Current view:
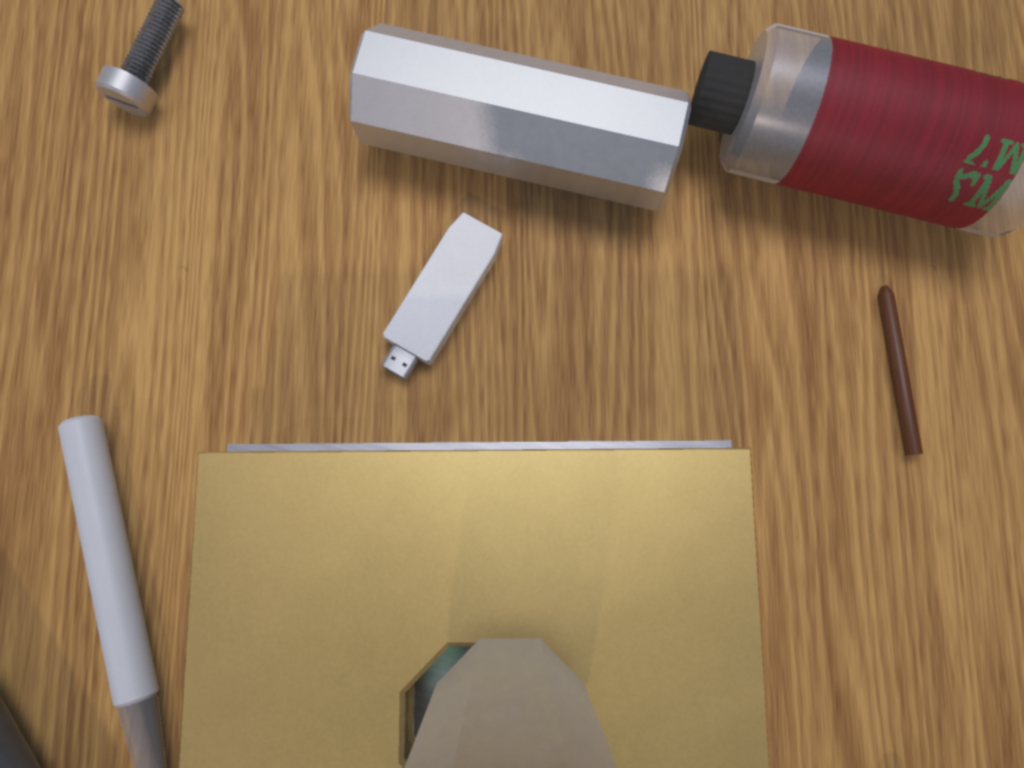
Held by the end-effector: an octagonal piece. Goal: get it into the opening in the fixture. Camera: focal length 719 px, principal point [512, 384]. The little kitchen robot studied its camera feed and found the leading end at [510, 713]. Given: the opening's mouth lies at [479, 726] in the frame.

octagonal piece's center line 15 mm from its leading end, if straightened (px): [510, 738]
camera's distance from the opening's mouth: 16.6 cm
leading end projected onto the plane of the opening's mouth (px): [510, 704]
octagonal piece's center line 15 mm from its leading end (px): [510, 738]
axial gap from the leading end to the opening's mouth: 6.8 mm
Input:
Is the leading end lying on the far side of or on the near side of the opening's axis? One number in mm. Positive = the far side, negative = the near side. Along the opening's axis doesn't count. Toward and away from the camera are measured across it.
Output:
-4.9
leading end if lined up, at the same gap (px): [478, 737]
